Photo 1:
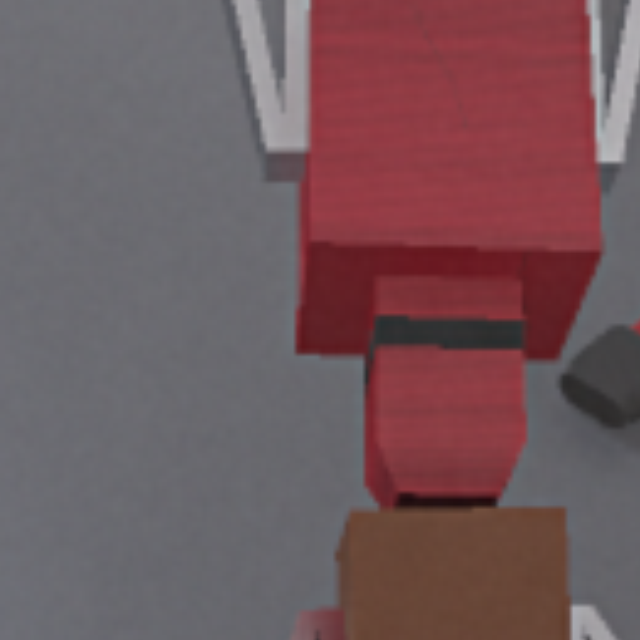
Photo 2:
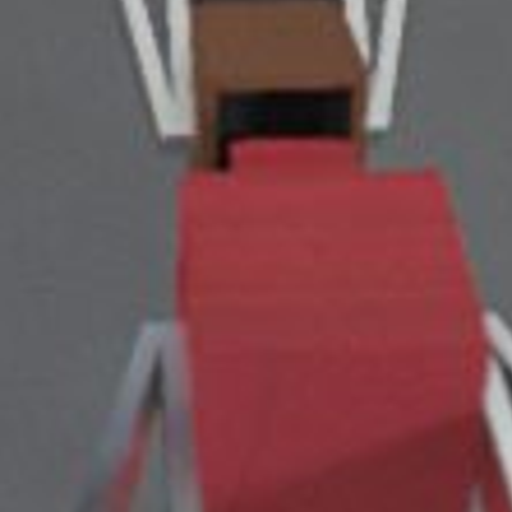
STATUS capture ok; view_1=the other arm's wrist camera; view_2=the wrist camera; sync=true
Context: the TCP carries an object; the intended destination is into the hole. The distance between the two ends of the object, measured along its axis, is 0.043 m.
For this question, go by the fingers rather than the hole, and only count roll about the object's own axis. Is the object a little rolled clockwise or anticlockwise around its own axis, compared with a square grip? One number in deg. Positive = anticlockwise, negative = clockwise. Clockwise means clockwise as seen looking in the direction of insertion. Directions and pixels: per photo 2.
0
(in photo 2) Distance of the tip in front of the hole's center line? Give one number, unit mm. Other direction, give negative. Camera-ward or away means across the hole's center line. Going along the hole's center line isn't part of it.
-1.5
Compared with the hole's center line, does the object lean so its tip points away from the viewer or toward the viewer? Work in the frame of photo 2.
Toward
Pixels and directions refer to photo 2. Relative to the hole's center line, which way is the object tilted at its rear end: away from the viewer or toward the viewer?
Away
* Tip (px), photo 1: (443, 509)
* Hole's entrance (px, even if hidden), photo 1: (446, 530)
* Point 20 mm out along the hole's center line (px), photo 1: (438, 291)
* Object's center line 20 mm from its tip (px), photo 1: (441, 283)
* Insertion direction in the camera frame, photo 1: [0.00, 0.94, -0.33]
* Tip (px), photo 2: (286, 174)
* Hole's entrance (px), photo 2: (283, 151)
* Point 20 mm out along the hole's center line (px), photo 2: (313, 250)
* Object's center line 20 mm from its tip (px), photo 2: (307, 295)
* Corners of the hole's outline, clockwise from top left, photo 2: (216, 90), (354, 86), (348, 209), (214, 215)
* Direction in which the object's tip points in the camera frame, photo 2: [-0.03, -0.44, 0.90]
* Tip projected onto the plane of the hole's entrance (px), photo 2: (283, 165)
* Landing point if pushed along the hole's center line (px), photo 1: (443, 534)
